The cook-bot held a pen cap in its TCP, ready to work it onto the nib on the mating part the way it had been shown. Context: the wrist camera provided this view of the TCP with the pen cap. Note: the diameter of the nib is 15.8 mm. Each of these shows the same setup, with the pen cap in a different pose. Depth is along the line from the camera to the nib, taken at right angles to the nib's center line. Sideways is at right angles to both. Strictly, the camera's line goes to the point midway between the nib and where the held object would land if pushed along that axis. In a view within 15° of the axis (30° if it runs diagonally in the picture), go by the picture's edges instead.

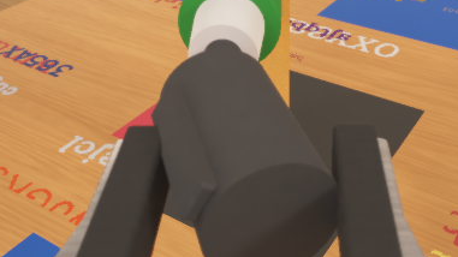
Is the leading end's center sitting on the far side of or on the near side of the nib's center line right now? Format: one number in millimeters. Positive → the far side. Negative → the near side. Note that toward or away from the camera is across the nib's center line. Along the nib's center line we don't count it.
-0.1
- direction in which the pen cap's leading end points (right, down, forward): [-0.33, -0.45, 0.83]

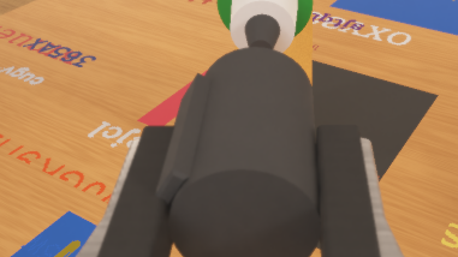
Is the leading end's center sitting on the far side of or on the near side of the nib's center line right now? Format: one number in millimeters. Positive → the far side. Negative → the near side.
0.0
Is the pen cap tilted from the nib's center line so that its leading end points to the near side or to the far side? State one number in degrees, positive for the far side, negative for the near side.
0
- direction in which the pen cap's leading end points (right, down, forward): [0.02, -0.47, 0.88]

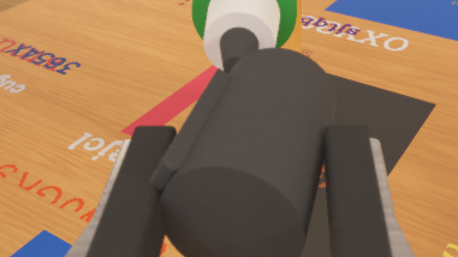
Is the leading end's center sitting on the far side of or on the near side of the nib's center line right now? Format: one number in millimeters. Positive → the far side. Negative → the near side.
2.3
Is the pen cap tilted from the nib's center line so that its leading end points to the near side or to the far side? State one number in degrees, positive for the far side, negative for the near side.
-1
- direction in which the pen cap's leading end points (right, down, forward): [0.21, -0.46, 0.86]

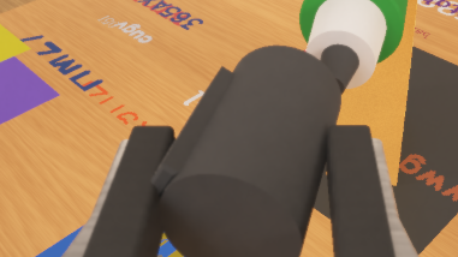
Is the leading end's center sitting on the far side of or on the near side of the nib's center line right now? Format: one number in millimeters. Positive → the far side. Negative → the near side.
-0.8
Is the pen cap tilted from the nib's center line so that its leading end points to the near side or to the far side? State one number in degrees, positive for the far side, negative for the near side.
2
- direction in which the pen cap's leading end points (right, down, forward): [0.25, -0.51, 0.83]

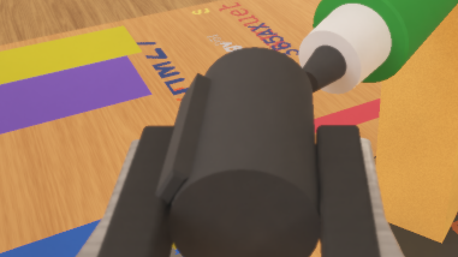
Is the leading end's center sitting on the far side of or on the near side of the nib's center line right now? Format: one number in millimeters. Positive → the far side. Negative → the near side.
2.0
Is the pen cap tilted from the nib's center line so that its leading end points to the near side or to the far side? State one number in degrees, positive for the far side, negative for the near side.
20
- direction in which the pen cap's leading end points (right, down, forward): [0.02, -0.47, 0.88]

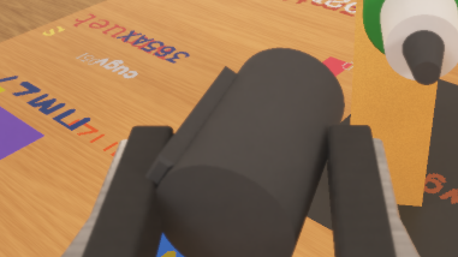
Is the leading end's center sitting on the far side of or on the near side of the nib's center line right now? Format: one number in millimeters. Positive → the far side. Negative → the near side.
4.9
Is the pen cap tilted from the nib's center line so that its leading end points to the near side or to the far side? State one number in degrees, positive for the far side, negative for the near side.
0
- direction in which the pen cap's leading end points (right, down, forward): [0.29, -0.46, 0.84]

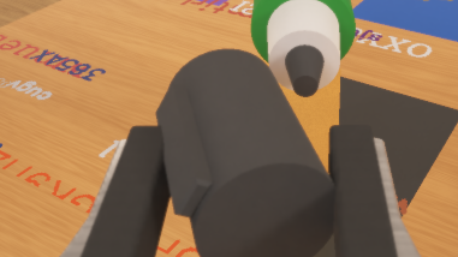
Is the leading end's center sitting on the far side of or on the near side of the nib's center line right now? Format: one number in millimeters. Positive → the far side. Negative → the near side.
1.1
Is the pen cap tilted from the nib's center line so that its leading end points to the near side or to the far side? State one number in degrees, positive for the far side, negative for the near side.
2
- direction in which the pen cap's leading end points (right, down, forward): [-0.28, -0.45, 0.85]

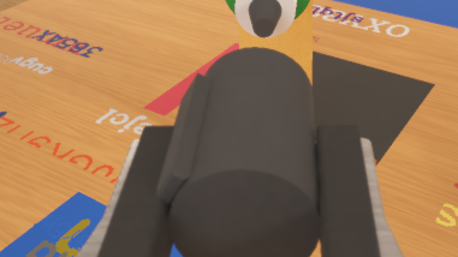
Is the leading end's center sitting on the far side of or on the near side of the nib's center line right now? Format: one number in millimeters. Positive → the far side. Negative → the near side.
-0.1
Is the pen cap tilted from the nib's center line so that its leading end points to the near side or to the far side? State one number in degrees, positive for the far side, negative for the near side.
0
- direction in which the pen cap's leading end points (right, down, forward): [0.02, -0.47, 0.88]
